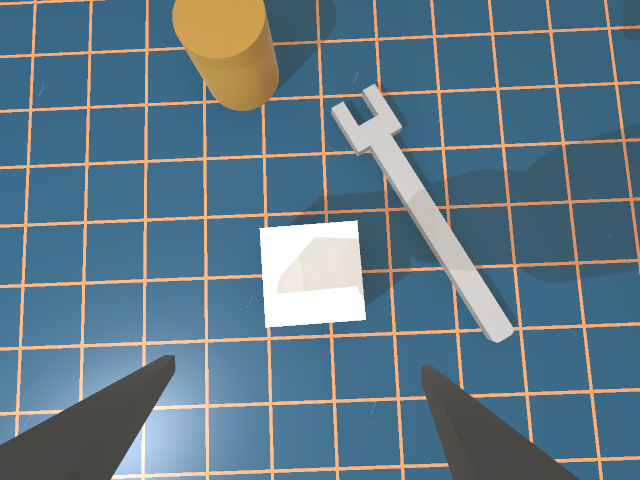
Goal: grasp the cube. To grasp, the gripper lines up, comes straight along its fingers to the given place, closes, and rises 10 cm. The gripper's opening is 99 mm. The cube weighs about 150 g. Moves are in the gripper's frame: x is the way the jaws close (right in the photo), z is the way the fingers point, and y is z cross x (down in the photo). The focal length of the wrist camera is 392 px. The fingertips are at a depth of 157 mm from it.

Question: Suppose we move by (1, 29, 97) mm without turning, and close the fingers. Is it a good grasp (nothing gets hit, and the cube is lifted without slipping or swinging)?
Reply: No.
